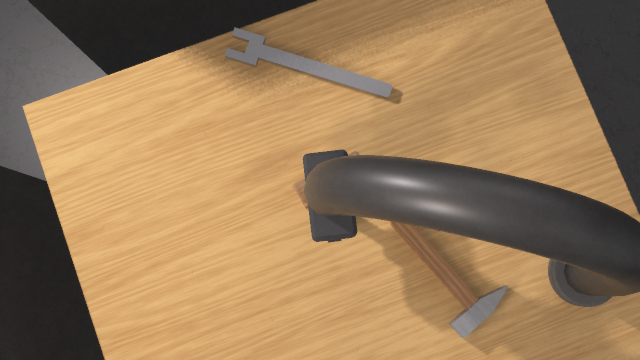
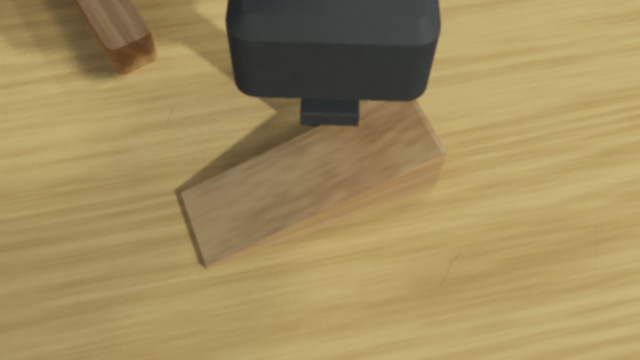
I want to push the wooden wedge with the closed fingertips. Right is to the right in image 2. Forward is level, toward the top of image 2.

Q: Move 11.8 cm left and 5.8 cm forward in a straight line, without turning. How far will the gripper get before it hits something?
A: About 7.7 cm
